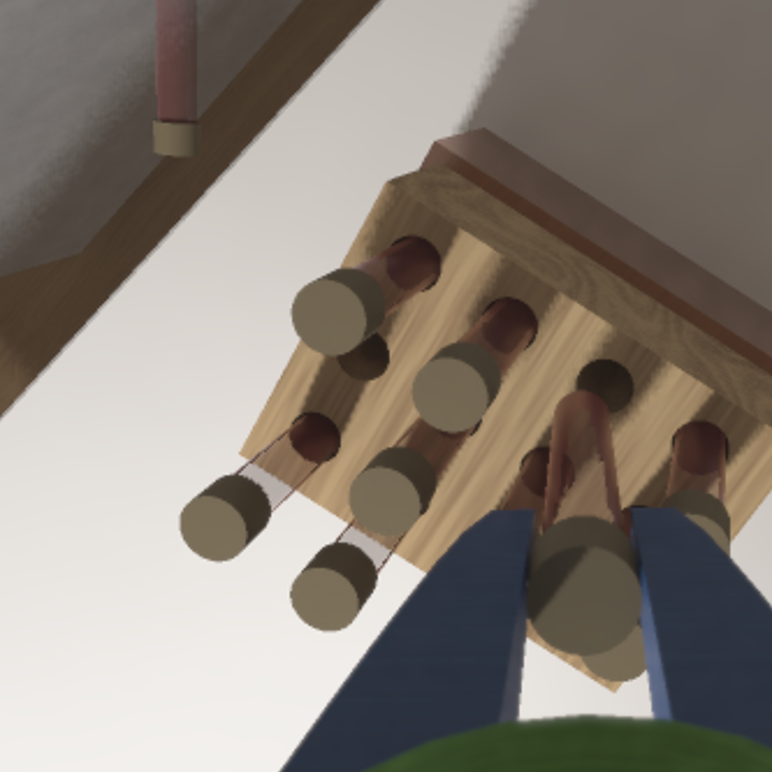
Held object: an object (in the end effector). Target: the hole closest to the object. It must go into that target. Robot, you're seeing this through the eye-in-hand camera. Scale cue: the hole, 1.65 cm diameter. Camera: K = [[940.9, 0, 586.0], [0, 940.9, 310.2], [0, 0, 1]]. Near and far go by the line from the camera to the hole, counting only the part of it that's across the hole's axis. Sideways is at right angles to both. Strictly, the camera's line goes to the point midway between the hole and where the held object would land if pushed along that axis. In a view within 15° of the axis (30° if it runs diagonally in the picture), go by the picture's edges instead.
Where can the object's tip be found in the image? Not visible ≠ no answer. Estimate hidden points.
(581, 417)

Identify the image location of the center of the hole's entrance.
(604, 386)

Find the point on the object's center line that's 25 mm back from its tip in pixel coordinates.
(581, 445)

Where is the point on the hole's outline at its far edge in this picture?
(594, 411)

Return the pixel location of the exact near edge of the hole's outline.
(615, 361)

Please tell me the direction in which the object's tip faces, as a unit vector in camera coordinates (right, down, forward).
[-0.01, -0.15, 0.99]

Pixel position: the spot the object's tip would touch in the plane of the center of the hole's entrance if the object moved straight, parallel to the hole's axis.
(593, 388)

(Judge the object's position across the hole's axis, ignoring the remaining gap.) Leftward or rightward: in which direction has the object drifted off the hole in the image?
Leftward

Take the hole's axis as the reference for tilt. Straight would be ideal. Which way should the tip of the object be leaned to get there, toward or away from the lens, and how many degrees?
Toward the lens, 9°

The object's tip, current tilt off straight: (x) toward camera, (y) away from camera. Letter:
y

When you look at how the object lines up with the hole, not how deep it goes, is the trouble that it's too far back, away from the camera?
Yes

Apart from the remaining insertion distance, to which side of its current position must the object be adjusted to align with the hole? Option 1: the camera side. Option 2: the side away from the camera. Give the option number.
1

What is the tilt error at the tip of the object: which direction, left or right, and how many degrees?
Left, 6°

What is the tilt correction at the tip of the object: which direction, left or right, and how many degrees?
Right, 6°
